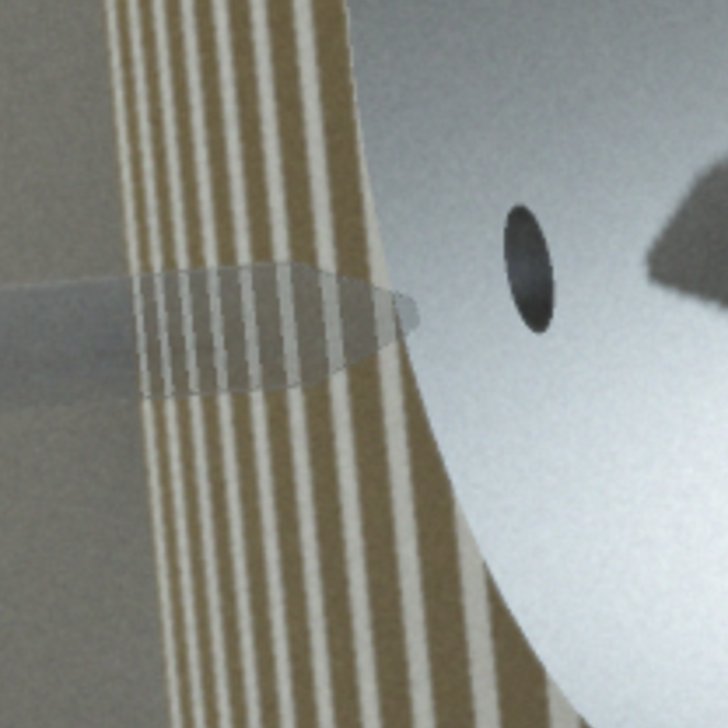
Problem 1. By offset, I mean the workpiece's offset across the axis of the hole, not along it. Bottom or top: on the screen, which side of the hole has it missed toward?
bottom
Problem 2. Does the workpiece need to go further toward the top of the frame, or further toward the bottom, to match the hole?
Further toward the top
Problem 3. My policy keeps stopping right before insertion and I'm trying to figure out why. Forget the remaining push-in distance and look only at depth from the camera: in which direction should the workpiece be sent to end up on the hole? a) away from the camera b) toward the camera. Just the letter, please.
a
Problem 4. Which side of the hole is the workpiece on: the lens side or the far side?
the lens side
